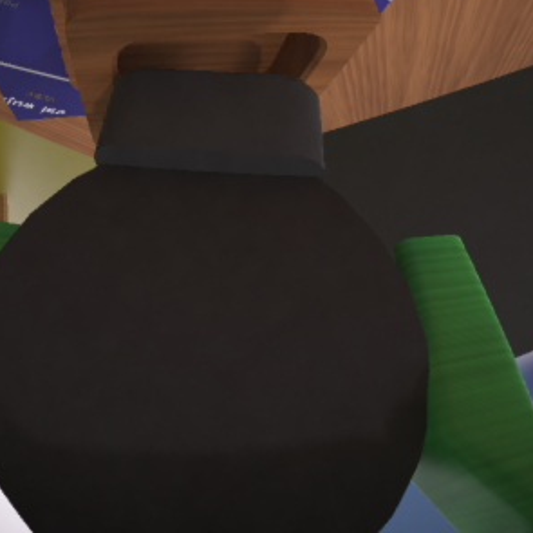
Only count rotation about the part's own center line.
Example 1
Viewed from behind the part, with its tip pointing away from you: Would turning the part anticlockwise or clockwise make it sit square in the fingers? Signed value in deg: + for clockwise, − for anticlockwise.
-5

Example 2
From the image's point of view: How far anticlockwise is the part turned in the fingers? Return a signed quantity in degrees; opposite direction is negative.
-5
